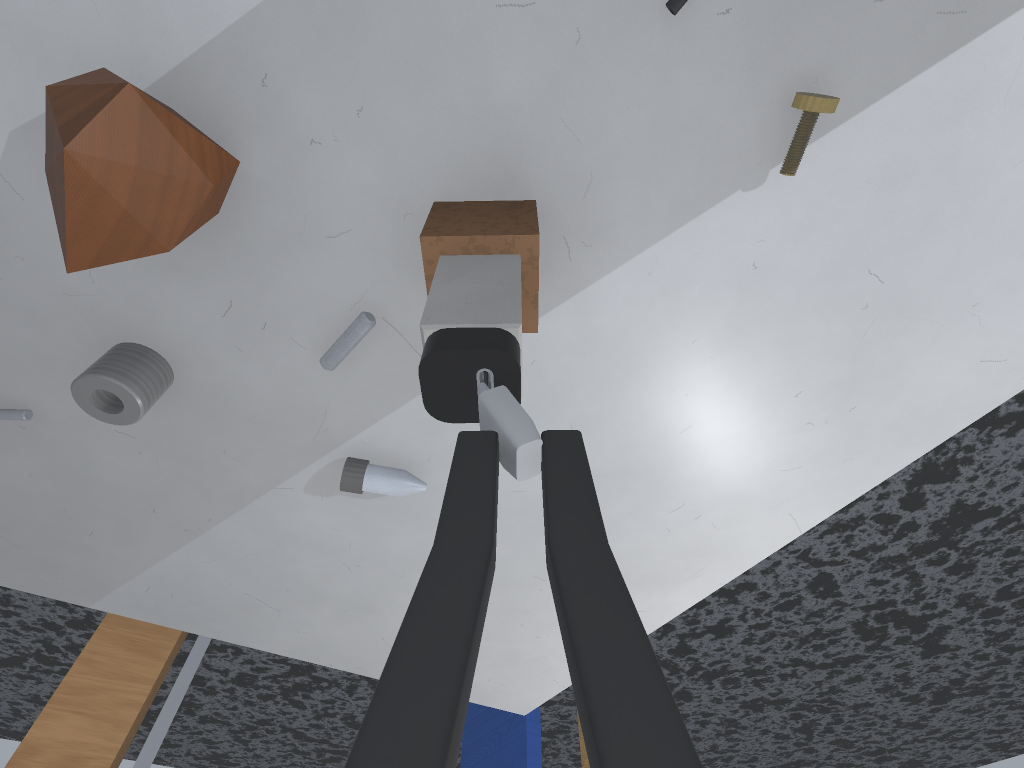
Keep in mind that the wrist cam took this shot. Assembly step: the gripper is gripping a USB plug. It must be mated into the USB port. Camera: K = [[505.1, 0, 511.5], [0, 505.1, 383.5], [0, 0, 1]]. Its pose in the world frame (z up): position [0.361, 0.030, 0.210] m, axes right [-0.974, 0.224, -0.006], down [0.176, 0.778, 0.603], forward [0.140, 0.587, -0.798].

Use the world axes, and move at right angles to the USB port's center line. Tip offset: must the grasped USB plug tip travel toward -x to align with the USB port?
yes
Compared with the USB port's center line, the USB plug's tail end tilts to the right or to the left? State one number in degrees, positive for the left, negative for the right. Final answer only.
-27
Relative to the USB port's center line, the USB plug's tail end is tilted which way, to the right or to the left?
right
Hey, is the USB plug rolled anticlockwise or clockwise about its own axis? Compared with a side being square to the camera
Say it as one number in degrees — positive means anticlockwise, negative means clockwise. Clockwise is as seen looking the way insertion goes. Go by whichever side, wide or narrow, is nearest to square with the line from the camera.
-24
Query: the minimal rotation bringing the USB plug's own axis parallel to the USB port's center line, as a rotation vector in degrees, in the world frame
[7, 26, 0]
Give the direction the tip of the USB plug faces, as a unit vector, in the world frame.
[0.44, -0.11, -0.89]
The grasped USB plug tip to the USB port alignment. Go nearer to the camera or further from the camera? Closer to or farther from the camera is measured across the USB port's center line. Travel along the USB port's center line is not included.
nearer
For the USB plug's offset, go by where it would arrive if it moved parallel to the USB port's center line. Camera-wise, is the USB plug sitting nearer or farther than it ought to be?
farther
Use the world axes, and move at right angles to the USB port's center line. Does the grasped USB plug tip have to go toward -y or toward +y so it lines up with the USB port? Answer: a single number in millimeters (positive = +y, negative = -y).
-0.6
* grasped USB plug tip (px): (481, 394)
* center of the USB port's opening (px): (485, 384)
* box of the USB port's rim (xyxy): [479, 371, 491, 396]
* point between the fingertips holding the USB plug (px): (519, 445)
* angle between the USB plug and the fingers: 27°
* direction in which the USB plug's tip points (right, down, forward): [-0.44, -0.55, 0.71]
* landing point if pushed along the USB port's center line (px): (482, 386)
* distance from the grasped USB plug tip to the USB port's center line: 1.2 mm
